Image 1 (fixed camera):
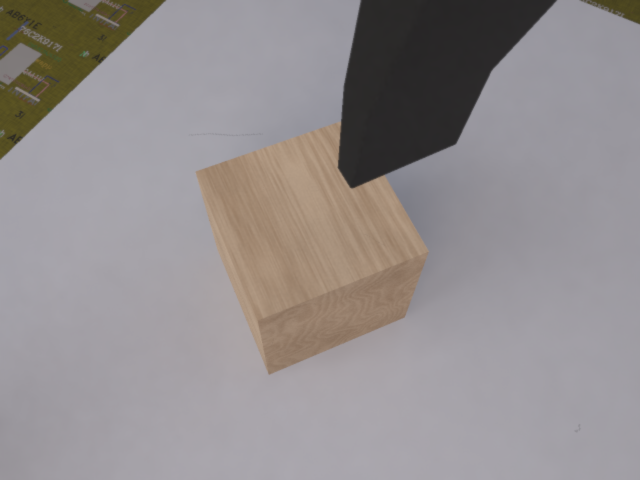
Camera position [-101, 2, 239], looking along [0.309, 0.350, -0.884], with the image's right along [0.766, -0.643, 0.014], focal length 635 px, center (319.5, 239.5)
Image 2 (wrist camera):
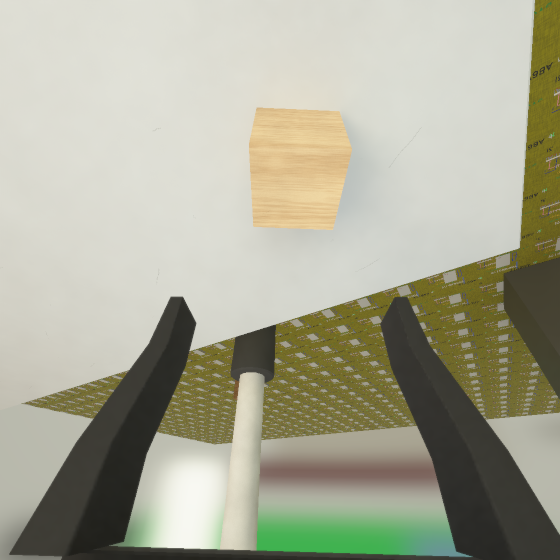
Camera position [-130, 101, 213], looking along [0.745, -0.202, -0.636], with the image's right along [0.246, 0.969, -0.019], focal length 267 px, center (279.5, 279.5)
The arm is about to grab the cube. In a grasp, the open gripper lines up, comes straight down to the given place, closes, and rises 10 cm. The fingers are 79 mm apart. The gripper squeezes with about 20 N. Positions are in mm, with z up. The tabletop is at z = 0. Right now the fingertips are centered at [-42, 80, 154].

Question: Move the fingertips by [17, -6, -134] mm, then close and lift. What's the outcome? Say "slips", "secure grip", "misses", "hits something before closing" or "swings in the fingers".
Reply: secure grip

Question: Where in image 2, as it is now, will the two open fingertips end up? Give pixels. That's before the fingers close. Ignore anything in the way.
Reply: [234, 177] and [336, 176]

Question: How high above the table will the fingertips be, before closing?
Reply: 20 mm

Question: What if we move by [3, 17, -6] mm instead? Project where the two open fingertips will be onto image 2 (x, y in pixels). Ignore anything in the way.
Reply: [233, 298] and [425, 299]

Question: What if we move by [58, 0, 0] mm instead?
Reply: [240, 365] and [381, 366]

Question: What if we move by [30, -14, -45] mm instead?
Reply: [212, 277] and [342, 277]

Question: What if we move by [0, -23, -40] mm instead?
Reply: [168, 250] and [321, 250]

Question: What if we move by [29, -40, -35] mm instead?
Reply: [167, 296] and [298, 296]

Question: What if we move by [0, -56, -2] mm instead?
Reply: [79, 322] and [253, 323]

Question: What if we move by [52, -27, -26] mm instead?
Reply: [202, 325] and [327, 326]

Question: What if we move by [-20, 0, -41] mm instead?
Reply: [189, 210] and [367, 209]
